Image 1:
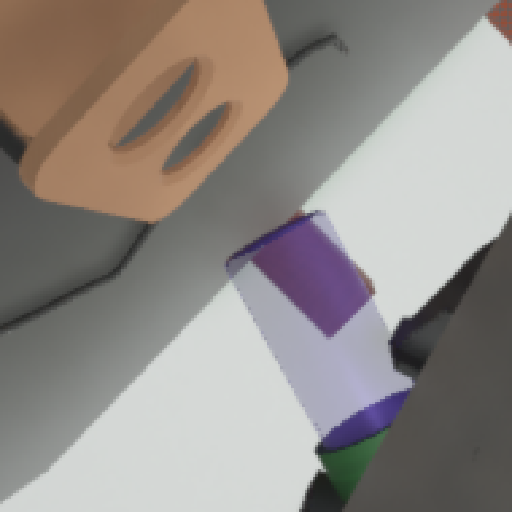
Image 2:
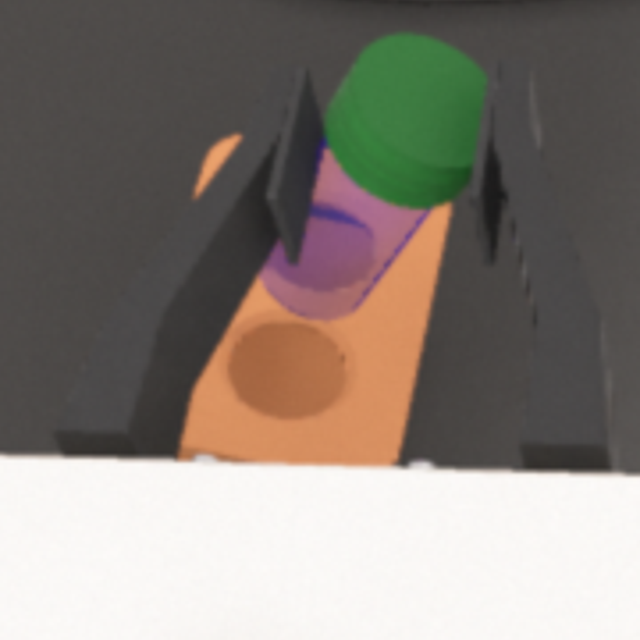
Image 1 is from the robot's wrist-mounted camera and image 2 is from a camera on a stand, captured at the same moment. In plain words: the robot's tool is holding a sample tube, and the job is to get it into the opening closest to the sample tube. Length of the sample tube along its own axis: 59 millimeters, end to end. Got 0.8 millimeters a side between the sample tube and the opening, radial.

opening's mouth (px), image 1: (162, 112)
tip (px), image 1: (272, 235)
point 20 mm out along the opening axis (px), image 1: (231, 181)
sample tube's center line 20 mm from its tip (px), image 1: (318, 318)
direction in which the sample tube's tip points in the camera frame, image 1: [-0.47, -0.87, -0.10]
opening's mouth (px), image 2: (288, 364)
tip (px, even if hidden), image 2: (310, 270)
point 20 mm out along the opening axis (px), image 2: (295, 309)
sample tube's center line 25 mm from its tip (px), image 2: (357, 203)
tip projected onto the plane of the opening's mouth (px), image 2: (297, 367)
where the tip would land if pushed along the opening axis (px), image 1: (155, 119)
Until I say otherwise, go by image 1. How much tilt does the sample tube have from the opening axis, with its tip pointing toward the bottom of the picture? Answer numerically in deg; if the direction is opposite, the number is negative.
-16.8
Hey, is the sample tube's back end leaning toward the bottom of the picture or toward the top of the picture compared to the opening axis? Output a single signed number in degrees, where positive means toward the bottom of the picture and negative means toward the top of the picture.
16.8
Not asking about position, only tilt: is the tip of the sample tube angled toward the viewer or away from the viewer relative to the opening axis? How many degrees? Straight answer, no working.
0.9° toward
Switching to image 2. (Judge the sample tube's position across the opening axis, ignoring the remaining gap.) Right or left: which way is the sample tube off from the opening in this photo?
It's off to the right.
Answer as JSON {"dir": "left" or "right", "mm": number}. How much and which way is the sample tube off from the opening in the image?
{"dir": "right", "mm": 2.0}
